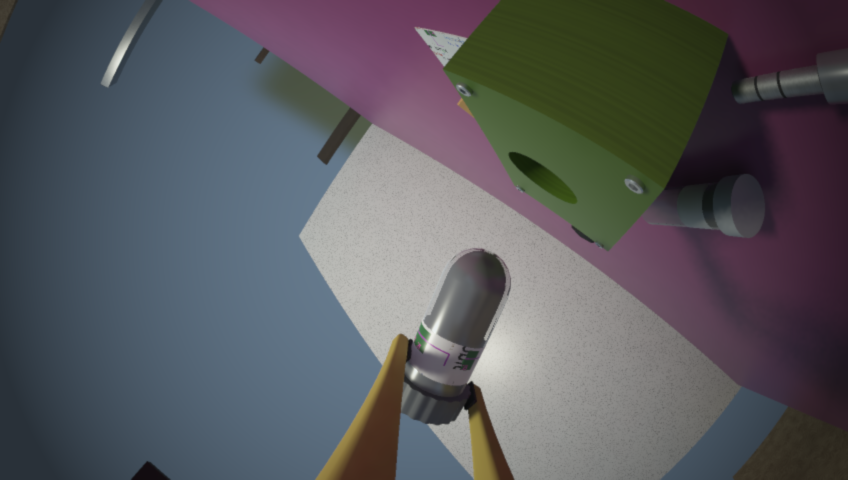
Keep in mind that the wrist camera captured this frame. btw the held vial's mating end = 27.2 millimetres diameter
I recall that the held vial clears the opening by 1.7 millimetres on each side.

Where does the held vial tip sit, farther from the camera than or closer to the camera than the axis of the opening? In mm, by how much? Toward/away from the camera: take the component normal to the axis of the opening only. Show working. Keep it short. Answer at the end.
Tip at (489, 251), opening at (542, 178)
Gap along the axis ≈ 33.1 mm
Pushed straight in, it lands at (540, 181)
Its miss has a component of 3.8 px farther from the camera
Scale that way ≈ 0.59 px/mm
Offset = 3.8 / 0.59 = 6.4 mm
Answer: 6.4 mm farther
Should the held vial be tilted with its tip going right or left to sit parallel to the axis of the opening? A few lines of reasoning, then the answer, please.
Tip at (489, 251)
50 mm back along its center line: (439, 364)
If it were straight, that would be at (413, 347)
The difference has a component of 30.7 px right
At about 2.42 px/mm, that's 30.7 / 2.42 = 12.7 mm
Its back end leans asin(12.7 / 50) = 15° that way, so its tip points left
Answer: right
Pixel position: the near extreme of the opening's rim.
(548, 169)
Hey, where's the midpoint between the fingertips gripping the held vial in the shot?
(438, 365)
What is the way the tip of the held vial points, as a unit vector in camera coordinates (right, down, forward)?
[0.37, -0.93, -0.09]
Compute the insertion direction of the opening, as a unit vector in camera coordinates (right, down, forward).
[0.58, -0.80, -0.14]
